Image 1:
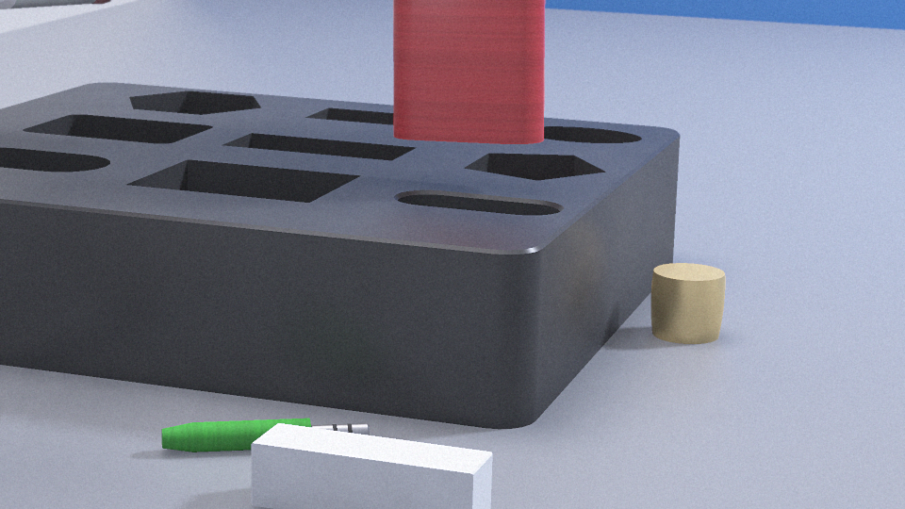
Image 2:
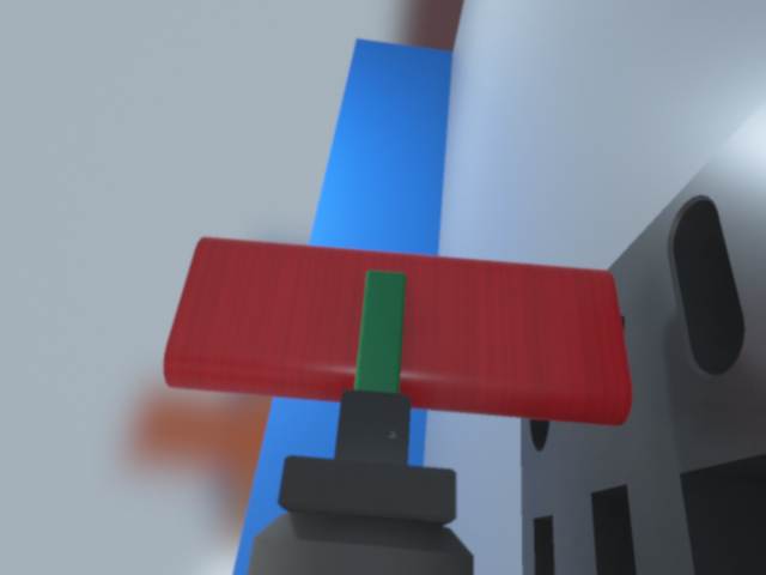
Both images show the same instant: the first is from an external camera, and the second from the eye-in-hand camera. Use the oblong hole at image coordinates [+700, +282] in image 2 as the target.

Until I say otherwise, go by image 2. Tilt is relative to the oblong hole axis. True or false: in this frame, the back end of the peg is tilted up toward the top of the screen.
False

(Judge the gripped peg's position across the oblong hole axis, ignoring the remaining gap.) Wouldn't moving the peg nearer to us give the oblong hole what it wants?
Yes

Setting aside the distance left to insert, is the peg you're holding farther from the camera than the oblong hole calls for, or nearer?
Farther

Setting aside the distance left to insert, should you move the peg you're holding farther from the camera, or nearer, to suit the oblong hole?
Nearer

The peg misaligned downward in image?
Yes

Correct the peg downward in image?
No
